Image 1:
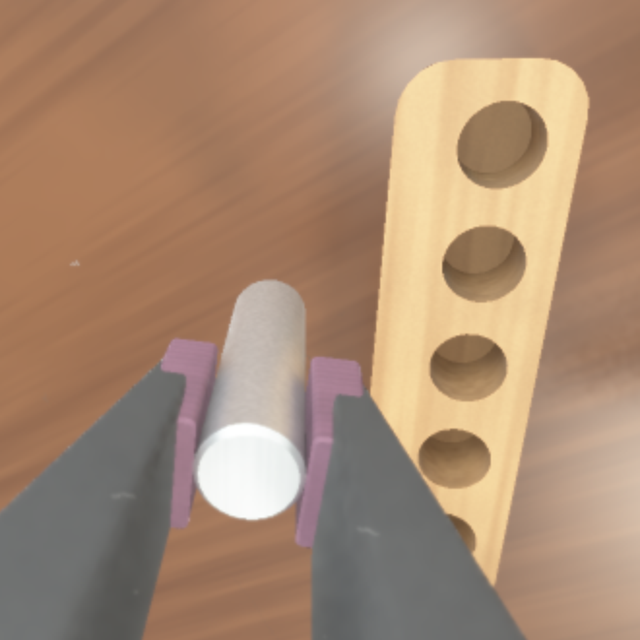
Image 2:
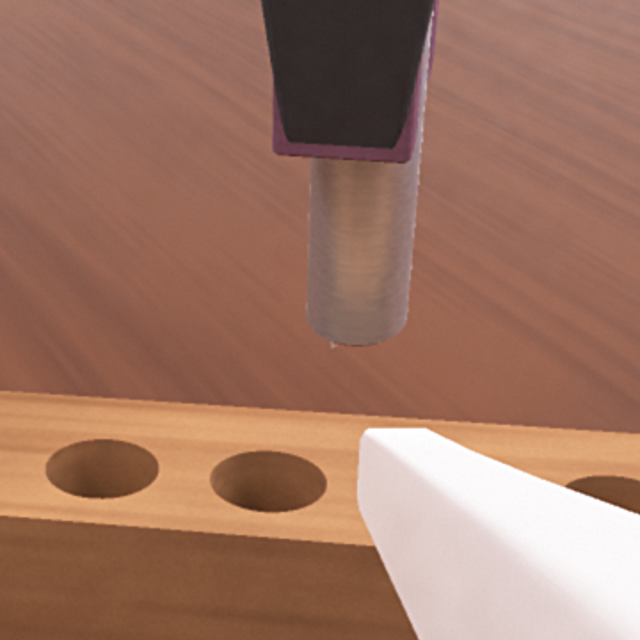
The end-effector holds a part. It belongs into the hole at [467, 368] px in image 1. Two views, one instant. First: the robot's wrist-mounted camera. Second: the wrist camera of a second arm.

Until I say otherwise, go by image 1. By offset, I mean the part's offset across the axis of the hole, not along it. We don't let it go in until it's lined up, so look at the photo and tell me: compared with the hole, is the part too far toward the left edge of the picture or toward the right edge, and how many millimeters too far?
Toward the left edge, 43.4 mm
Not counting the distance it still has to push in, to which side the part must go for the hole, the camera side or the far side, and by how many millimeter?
To the far side, 5.5 mm.
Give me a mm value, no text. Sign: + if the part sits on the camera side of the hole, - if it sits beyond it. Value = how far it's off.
5.5
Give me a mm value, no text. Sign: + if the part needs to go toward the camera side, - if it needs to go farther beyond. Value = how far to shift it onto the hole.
-5.5
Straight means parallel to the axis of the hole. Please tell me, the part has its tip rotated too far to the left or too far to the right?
Too far to the left.
